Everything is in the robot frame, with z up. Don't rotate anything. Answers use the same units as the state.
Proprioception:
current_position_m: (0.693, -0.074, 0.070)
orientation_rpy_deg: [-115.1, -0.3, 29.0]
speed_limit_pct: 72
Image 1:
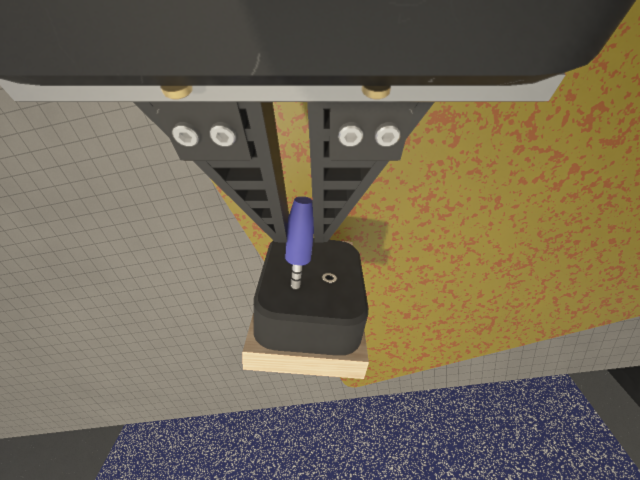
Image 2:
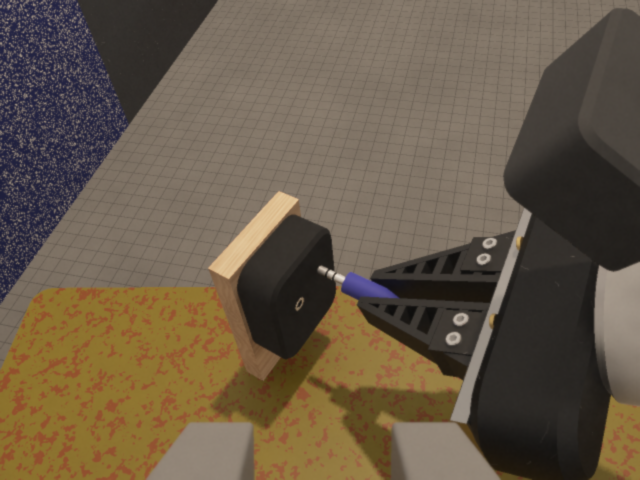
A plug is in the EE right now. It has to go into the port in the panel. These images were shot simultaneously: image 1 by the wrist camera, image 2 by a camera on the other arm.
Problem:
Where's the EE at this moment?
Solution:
(0.693, -0.074, 0.070)
